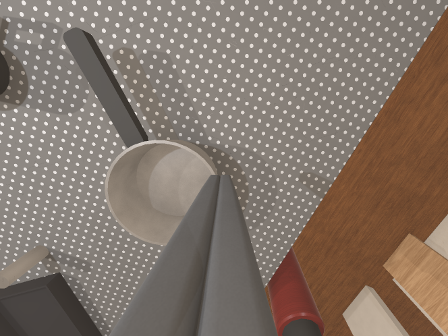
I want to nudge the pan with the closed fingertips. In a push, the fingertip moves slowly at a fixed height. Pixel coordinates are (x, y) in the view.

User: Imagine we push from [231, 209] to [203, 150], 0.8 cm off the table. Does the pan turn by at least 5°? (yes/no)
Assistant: yes
